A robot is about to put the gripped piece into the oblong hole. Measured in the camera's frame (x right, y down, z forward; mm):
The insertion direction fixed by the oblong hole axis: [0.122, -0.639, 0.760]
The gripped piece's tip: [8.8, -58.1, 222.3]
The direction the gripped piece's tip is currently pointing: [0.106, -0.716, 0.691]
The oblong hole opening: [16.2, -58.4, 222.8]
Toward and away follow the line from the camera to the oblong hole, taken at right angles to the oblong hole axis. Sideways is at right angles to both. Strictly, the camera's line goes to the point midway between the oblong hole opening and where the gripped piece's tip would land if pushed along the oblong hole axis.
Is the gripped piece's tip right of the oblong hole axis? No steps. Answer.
no
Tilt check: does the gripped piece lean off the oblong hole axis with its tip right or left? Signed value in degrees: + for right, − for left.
-1.7
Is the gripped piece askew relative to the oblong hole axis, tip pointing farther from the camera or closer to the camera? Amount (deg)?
closer, 5.8 degrees
